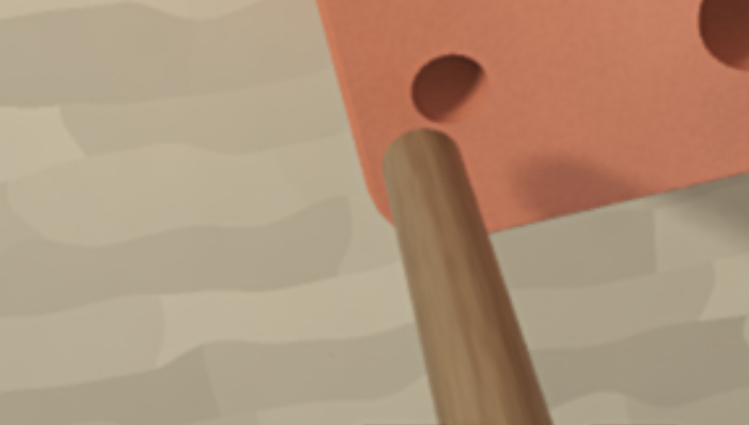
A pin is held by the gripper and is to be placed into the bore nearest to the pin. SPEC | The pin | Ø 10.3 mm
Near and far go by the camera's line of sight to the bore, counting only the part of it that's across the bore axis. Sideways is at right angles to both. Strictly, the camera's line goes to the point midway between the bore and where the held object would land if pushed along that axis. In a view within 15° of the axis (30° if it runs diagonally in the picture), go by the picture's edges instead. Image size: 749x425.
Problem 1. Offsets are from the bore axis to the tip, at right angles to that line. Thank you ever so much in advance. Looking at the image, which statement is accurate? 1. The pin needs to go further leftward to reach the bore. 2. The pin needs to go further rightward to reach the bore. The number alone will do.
2
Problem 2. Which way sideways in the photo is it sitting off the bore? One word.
left
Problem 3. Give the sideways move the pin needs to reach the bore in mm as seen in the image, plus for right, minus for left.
+6.4 mm
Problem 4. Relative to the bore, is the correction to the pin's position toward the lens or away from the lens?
Toward the lens
